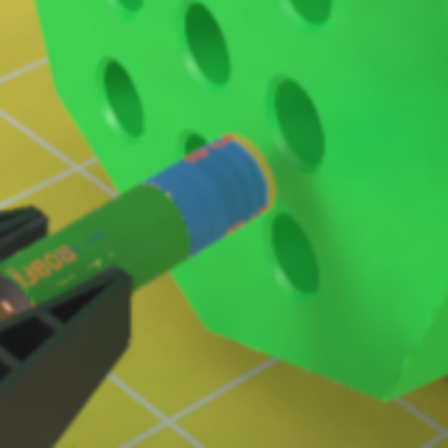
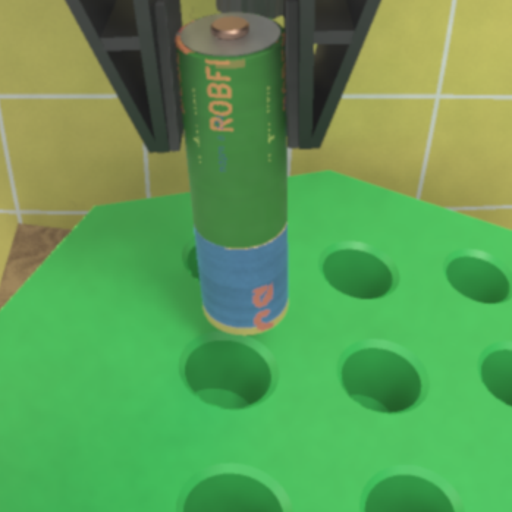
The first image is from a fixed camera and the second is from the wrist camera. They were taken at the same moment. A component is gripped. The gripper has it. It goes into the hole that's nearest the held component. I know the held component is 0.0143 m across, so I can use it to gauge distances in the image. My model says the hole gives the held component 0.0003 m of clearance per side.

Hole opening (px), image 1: (294, 124)
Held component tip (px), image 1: (245, 172)
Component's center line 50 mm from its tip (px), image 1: (10, 312)
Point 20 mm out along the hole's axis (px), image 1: (191, 164)
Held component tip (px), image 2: (245, 304)
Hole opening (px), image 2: (229, 368)
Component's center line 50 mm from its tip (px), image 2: (230, 32)
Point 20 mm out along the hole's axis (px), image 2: (247, 287)
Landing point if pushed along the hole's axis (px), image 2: (238, 336)
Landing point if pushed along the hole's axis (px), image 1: (287, 156)

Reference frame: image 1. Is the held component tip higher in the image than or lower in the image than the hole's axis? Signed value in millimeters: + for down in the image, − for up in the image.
4.4

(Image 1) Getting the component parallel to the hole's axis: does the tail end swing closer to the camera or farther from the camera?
Farther

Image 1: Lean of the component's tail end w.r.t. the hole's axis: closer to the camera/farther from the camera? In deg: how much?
Closer, 8 deg

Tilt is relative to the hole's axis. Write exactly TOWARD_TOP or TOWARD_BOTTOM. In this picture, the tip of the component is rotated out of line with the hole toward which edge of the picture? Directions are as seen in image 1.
TOWARD_TOP

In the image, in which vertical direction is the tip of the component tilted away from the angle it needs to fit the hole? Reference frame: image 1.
Up

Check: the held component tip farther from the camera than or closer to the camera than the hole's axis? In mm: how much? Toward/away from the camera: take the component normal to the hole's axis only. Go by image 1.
Farther, 6.4 mm

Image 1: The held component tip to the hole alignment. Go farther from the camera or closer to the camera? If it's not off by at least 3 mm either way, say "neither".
Closer

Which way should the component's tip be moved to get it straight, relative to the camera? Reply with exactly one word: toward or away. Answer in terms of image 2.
toward

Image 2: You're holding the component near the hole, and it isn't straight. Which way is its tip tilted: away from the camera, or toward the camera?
away

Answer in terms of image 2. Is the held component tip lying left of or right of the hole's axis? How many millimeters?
Right, 0.3 mm

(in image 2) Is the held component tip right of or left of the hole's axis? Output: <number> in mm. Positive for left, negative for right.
-0.3
